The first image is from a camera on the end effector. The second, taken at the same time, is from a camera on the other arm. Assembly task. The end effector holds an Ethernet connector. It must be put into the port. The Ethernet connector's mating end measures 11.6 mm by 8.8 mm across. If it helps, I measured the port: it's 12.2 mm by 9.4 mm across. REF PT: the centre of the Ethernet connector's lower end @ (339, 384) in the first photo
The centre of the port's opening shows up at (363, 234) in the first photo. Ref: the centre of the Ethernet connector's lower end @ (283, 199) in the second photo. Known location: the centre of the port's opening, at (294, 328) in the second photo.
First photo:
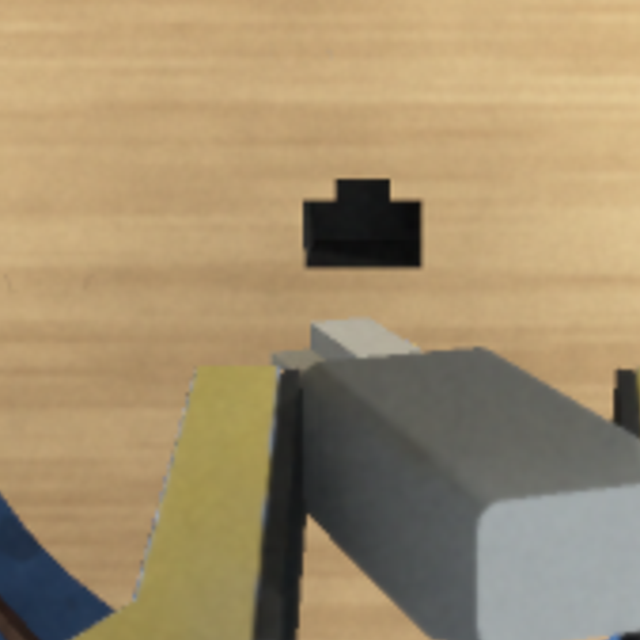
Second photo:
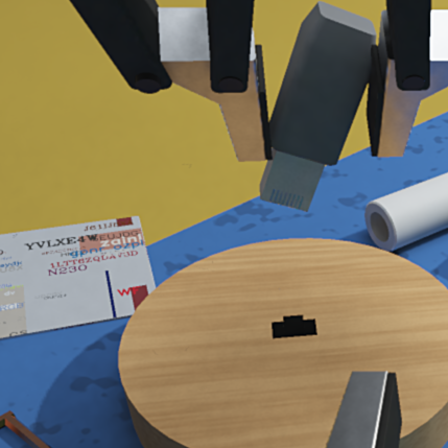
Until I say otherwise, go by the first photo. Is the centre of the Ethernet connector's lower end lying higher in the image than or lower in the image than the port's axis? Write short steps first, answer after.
Leading end at (339, 384), port at (363, 234)
Gap along the axis ≈ 44.9 mm
Pushed straight in, it lands at (364, 267)
Its miss has a component of 33.6 px toward the bottom of the picture
Scale that way ≈ 9.55 px/mm
Offset = 33.6 / 9.55 = 3.5 mm
So: lower
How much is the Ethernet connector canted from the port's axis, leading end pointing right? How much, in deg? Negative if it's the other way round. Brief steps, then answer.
Leading end at (339, 384)
30 mm back along its center line: (470, 486)
If it were straight, that would be at (314, 504)
The difference has a component of 155.1 px right
At about 14.67 px/mm, that's 155.1 / 14.67 = 10.6 mm
Its rear end leans asin(10.6 / 30) = 21° that way, so its leading end points left
So: -21
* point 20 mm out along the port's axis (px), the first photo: (353, 276)
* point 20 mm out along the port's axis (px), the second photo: (289, 271)
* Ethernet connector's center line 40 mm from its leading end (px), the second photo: (336, 50)
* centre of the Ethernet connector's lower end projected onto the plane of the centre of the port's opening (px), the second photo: (295, 336)
